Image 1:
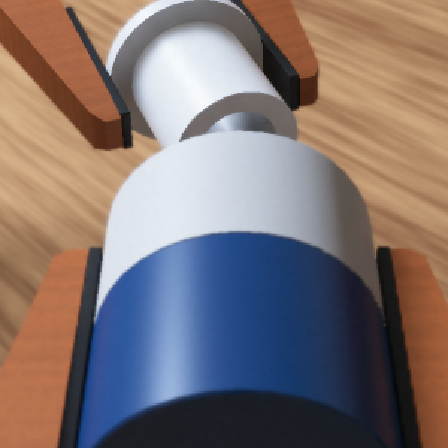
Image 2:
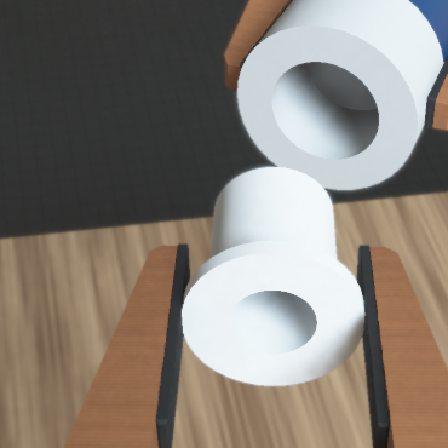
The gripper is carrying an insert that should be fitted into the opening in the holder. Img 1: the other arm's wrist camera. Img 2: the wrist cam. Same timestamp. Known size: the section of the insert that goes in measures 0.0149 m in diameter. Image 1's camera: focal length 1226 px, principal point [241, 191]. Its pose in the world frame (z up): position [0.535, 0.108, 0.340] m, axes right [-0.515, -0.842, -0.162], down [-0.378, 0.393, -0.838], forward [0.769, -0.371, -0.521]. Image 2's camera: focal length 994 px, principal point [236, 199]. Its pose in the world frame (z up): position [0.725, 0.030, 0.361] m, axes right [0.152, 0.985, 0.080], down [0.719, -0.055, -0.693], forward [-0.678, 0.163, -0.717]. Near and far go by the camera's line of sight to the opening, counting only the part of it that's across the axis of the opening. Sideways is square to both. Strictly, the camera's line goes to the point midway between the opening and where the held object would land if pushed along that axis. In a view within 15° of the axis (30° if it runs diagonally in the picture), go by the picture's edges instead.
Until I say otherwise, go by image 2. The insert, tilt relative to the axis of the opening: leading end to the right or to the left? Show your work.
Leading end at [273, 215]
10 mm back along its center line: [273, 268]
If it were straight, that would be at [242, 265]
The difference has a component of 27.3 px to the right
At about 8.57 px/mm, that's 27.3 / 8.57 = 3.2 mm
Its back end leans asin(3.2 / 10) = 19° that way, so its leading end points to the left
Answer: left

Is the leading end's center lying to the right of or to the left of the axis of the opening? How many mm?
right, 1.5 mm

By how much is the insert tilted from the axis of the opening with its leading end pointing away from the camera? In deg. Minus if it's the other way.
10
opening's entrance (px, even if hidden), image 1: [239, 239]
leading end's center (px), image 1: [237, 148]
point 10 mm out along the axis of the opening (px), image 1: [239, 179]
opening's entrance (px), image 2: [324, 112]
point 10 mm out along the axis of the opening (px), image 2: [299, 151]
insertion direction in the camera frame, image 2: [0.39, -0.57, 0.72]
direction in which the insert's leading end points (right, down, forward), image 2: [0.03, -0.60, 0.80]
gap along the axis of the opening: 20.1 mm
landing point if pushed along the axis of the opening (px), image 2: [325, 131]
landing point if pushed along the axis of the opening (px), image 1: [237, 264]
